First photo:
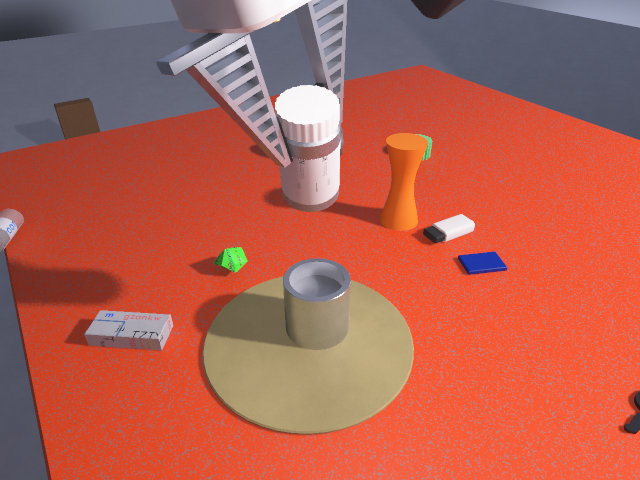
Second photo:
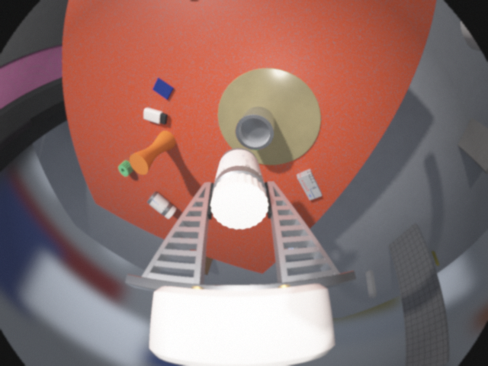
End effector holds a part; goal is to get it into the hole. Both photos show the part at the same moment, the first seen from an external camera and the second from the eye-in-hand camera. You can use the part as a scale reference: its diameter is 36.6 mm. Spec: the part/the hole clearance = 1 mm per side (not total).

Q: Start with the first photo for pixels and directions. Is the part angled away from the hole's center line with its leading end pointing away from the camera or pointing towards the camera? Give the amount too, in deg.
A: away, 16°
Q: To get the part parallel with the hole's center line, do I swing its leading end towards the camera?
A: yes
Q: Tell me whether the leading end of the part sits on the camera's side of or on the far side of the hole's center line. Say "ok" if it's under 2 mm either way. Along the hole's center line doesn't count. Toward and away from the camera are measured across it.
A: far side
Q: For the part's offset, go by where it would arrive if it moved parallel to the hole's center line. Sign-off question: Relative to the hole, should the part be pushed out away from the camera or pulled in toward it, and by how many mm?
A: In toward the camera, 10.2 mm
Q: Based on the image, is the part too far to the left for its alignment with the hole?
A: Yes
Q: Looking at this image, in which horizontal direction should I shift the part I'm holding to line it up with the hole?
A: To the right.
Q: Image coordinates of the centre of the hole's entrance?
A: (316, 278)
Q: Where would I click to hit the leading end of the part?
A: (310, 192)
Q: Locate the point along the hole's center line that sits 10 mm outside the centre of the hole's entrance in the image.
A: (316, 267)
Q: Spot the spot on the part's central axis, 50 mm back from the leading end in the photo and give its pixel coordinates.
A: (308, 131)
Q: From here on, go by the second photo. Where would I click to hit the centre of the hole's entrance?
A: (254, 133)
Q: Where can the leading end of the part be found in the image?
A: (238, 165)
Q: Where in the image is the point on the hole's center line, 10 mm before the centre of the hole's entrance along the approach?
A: (253, 136)
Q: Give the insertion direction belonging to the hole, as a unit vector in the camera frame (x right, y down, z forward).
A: [0.20, -0.64, 0.74]
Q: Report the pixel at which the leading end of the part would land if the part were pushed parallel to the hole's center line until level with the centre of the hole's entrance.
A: (249, 139)
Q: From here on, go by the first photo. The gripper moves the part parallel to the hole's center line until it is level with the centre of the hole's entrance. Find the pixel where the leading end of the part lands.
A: (312, 269)
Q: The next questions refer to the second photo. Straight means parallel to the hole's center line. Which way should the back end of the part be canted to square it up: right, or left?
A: It should be canted left.
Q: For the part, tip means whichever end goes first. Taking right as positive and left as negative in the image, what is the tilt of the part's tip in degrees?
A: -9°
